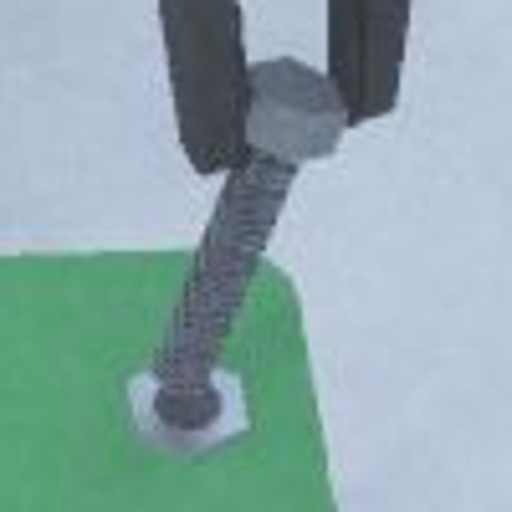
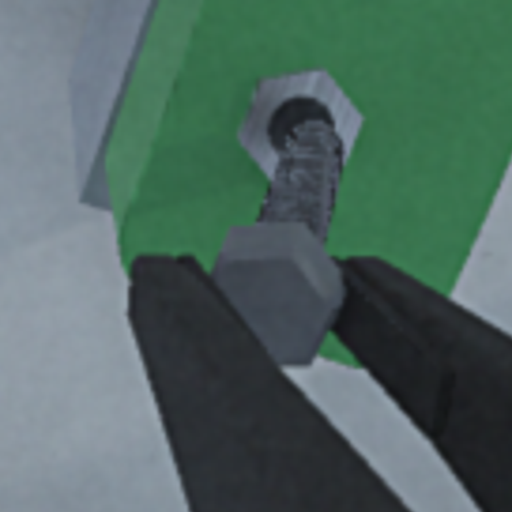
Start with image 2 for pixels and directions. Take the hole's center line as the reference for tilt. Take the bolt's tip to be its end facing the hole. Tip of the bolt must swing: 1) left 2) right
1

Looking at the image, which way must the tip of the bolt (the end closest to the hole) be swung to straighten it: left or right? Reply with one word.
left

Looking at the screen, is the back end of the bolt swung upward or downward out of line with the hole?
downward

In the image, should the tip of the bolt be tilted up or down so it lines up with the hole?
down

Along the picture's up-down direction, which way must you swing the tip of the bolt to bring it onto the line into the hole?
Downward

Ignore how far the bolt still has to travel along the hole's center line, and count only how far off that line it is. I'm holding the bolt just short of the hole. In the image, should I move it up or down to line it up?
up

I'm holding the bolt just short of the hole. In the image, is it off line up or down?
down

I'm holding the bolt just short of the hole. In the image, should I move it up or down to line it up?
up

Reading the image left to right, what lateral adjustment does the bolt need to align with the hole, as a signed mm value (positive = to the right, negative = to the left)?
-1.5 mm
